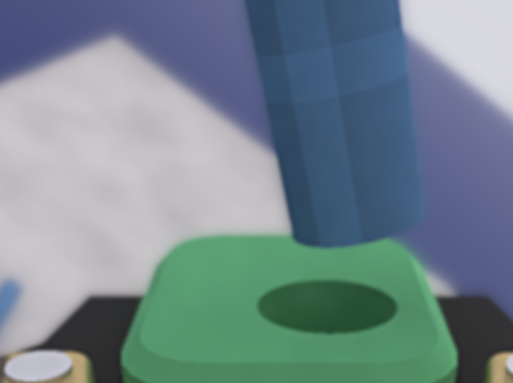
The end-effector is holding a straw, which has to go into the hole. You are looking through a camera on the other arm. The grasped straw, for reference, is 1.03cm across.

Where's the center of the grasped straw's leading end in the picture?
(358, 222)

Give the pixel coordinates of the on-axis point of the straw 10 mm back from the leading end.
(335, 84)

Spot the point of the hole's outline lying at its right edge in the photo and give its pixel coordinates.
(397, 307)

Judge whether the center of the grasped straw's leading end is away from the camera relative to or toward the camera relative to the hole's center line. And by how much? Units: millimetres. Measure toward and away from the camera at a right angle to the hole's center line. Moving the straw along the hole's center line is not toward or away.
Away, 2 mm

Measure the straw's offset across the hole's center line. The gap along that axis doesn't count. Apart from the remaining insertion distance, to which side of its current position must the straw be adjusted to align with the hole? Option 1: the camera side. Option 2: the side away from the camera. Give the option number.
1

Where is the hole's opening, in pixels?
(327, 305)

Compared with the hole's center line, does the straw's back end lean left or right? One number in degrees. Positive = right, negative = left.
-11.5

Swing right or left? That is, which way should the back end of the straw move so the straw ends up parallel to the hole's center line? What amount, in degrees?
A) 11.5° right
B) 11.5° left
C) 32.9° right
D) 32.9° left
A

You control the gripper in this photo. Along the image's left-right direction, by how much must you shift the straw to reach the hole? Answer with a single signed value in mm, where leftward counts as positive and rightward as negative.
+2 mm

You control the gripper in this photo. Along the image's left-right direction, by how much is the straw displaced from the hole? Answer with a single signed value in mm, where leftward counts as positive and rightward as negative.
-2 mm

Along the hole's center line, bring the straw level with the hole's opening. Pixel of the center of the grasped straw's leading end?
(354, 298)
